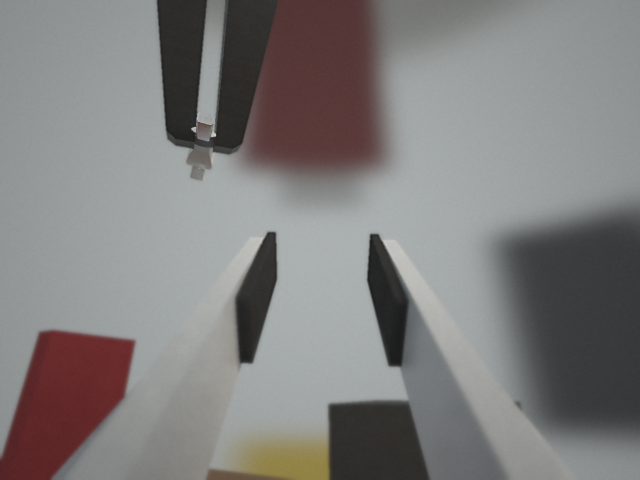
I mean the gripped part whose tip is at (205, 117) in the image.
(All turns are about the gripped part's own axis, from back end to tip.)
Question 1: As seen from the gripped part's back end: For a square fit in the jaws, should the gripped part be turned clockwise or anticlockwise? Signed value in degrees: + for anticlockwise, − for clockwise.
-5
